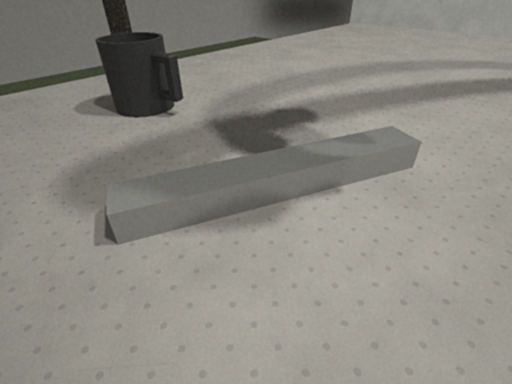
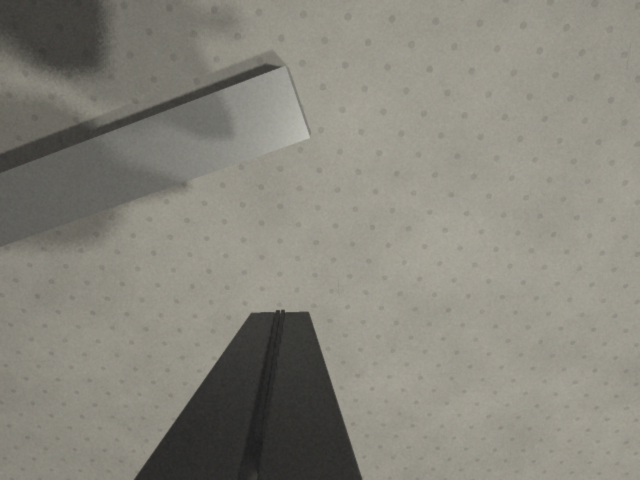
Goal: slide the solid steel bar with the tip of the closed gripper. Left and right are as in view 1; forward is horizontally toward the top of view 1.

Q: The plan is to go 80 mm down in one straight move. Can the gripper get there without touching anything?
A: Yes.
